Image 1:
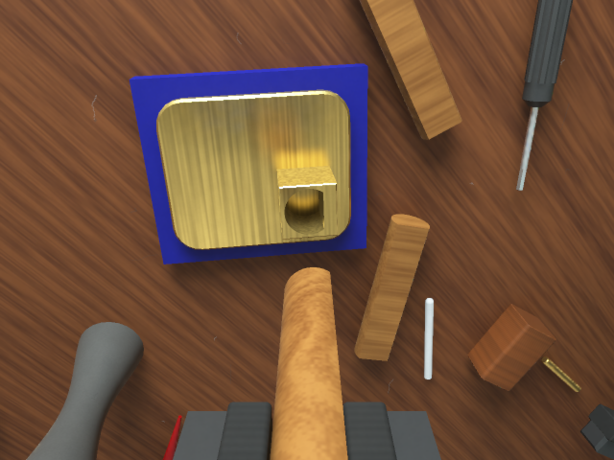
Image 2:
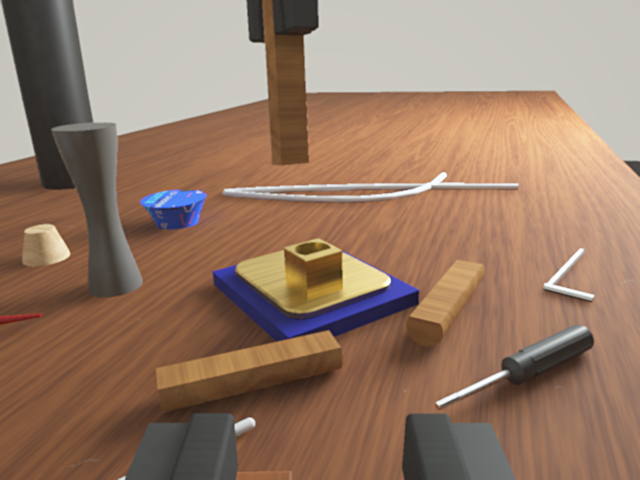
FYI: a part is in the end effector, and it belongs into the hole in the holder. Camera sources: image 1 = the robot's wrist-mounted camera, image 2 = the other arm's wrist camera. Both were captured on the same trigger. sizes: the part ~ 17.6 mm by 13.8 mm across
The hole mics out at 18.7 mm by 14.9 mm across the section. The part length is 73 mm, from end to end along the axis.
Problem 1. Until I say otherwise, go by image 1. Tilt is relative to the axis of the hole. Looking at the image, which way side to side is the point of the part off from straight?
Right
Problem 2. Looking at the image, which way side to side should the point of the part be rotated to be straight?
Left
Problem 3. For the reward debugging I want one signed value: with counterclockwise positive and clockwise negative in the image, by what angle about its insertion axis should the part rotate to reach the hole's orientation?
3°
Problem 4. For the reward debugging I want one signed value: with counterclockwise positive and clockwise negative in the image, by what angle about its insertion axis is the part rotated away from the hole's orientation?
-3°
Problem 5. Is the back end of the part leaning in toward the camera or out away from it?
toward
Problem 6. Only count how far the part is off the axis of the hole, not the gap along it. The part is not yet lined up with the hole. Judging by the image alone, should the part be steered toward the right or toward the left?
Toward the right
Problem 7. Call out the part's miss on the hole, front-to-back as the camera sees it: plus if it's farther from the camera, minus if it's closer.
+8 mm
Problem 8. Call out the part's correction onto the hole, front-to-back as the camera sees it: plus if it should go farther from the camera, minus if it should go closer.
-8 mm
